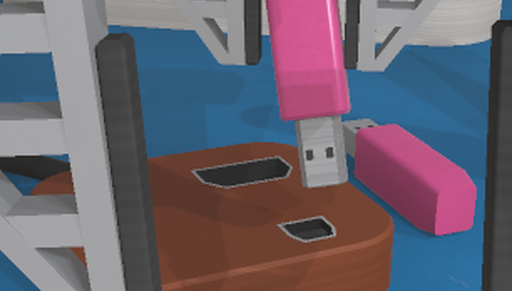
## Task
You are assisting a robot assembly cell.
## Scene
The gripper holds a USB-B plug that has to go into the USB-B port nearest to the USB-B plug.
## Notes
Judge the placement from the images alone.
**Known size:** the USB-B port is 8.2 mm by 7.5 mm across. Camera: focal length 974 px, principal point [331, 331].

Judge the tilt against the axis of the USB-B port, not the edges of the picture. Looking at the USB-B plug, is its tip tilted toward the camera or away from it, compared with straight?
toward
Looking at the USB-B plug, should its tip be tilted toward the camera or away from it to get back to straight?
away
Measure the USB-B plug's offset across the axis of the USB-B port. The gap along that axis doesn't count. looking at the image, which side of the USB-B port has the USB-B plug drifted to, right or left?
right
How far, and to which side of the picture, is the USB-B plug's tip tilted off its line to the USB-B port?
8.5° to the right
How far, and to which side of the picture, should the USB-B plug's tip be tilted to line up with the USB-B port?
8.5° to the left
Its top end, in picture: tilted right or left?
left
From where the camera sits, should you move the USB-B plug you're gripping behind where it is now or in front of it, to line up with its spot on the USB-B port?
Behind
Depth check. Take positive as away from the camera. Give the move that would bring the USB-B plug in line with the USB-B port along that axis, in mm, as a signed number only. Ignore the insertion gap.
+2
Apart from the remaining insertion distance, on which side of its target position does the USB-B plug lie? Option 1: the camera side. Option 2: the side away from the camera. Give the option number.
1
